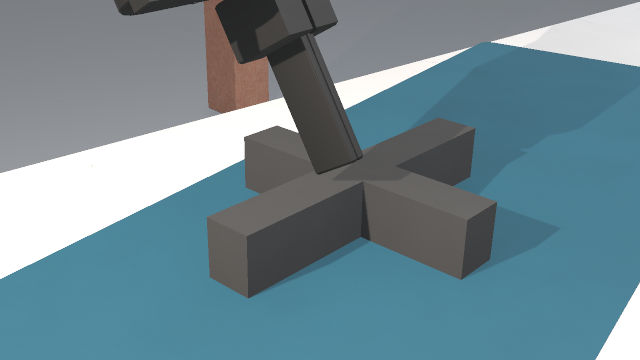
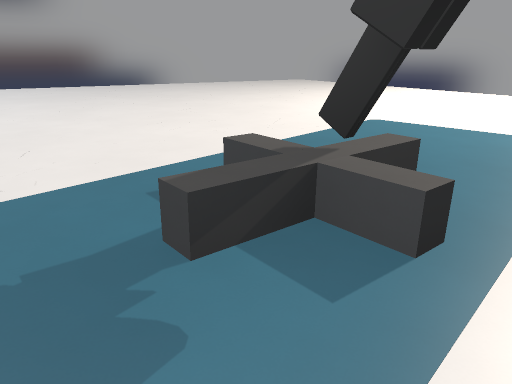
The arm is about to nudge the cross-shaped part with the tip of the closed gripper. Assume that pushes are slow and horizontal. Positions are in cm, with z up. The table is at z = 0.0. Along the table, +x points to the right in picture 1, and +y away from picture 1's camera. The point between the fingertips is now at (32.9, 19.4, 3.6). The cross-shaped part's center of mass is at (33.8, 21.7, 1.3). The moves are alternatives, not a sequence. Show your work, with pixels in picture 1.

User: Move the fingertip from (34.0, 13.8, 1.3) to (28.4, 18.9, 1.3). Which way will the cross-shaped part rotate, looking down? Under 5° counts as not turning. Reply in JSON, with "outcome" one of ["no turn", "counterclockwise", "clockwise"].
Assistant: Center of mass: (358, 193)
Path: (376, 291) to (230, 221)
Looking along the push, its line passes 5.7 cm left of the center of mass.
Pushing on the left turns it clockwise.
Answer: {"outcome": "clockwise"}

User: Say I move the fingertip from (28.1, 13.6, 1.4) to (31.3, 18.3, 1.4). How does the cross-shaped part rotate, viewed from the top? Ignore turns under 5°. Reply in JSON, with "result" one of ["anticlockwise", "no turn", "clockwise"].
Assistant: Center of mass: (358, 193)
Path: (206, 290) to (301, 228)
Looking along the push, its line passes 0.1 cm left of the center of mass.
That leaves almost no lever to turn it.
Answer: {"result": "no turn"}
